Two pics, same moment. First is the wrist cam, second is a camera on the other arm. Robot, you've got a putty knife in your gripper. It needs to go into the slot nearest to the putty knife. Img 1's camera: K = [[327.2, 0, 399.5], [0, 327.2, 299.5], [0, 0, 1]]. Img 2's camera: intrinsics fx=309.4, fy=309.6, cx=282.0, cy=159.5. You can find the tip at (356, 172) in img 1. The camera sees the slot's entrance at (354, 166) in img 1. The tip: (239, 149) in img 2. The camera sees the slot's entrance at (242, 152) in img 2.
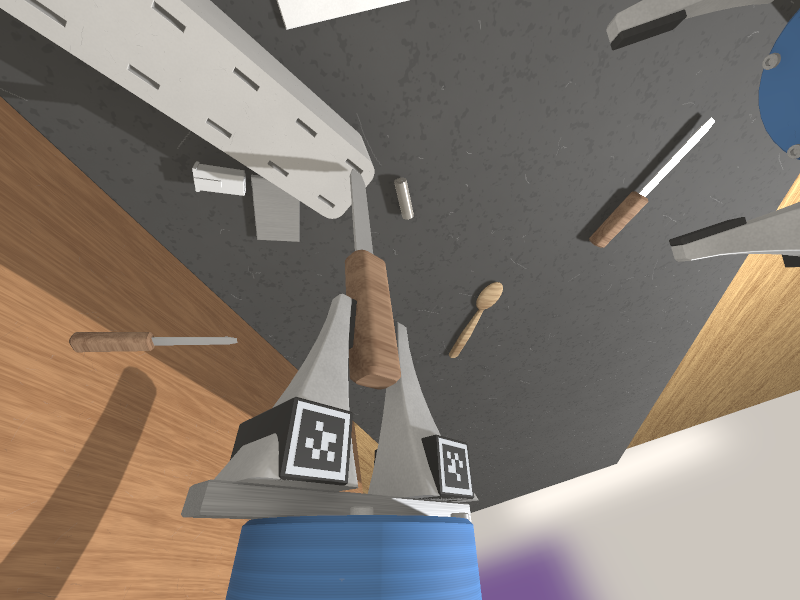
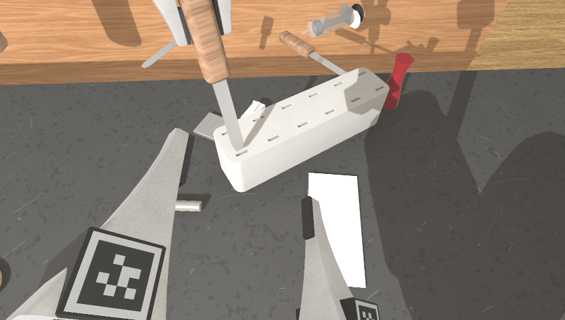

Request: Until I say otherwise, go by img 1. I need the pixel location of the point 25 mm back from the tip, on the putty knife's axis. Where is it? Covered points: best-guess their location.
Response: (359, 198)
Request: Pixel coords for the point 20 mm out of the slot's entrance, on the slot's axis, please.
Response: (358, 181)
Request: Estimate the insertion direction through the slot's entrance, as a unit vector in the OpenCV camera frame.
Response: [-0.22, -0.68, 0.70]
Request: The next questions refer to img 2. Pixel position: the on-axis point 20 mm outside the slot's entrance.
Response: (240, 137)
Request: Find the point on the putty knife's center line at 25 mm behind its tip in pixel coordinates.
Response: (233, 127)
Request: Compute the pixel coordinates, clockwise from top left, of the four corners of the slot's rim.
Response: (235, 154), (247, 148), (248, 150), (236, 156)
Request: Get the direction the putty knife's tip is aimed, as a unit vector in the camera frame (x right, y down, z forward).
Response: [0.11, 0.67, 0.73]
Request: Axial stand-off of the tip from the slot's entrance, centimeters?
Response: 0.43 cm
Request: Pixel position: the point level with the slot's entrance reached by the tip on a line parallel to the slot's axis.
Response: (240, 152)
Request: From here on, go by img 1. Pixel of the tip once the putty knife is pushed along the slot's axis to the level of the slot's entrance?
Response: (355, 169)
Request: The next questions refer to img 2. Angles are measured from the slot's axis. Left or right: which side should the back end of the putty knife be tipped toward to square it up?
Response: Right
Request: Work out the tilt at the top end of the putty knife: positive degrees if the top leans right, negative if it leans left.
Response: -6°
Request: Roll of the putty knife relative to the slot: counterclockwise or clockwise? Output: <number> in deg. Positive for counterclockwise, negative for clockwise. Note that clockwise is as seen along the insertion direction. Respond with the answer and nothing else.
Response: 0
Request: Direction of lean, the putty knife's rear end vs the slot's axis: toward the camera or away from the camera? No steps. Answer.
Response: away
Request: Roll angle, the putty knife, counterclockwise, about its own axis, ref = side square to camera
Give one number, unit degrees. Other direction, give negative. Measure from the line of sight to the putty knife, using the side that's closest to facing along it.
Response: +15
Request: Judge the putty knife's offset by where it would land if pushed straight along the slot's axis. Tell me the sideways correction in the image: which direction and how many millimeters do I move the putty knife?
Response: Right, 1.8 mm
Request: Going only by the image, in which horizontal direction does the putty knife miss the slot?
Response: Leftward
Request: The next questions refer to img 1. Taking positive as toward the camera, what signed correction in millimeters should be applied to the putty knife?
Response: +1.7 mm
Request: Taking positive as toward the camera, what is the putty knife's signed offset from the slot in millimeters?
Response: -1.7 mm
